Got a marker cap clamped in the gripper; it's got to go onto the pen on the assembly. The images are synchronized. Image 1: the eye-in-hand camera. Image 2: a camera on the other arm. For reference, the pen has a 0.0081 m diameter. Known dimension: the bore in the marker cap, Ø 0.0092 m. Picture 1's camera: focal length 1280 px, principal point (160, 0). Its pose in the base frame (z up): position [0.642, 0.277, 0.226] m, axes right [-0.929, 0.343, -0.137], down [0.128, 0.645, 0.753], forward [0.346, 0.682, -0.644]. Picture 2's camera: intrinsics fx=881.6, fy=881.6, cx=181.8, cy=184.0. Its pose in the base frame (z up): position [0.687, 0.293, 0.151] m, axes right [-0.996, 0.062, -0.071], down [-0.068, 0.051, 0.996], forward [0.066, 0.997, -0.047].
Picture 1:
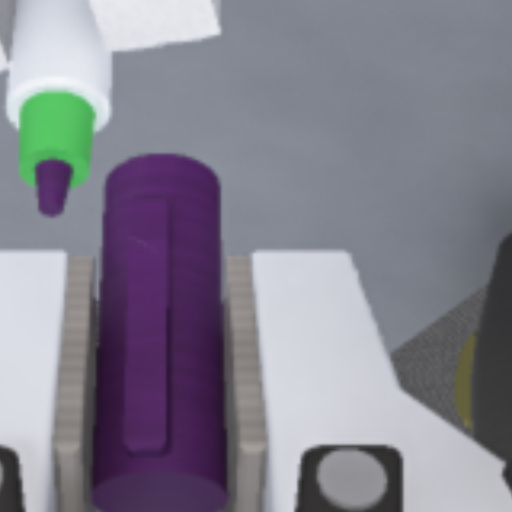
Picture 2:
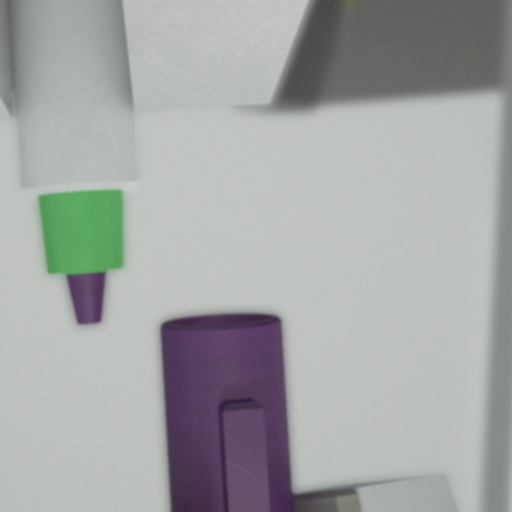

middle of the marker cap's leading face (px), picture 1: (162, 184)
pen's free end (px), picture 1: (51, 210)
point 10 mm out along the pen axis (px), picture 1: (44, 298)
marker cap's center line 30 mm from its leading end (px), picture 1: (159, 491)
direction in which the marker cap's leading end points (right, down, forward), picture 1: [0.01, -0.74, 0.67]
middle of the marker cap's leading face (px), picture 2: (220, 318)
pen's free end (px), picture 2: (89, 324)
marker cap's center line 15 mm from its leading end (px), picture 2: (230, 485)
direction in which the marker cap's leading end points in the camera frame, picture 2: [-0.06, -1.00, 0.04]
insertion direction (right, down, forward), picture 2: [-0.07, -1.00, 0.05]
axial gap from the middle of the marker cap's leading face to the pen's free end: 0.3 mm
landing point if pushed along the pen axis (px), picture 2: (220, 315)
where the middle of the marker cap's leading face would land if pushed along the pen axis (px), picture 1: (162, 182)
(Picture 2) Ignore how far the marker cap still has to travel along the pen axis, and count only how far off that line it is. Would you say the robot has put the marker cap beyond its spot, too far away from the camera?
No
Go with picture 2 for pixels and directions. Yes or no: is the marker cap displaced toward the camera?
Yes
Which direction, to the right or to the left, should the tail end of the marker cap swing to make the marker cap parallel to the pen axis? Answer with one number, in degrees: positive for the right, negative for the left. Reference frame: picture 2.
1
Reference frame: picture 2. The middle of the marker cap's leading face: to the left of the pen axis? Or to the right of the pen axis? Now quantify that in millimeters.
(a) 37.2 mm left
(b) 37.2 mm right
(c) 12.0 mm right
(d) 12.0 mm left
c
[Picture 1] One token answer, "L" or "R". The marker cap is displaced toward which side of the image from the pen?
R
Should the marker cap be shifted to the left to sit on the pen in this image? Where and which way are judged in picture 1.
Yes
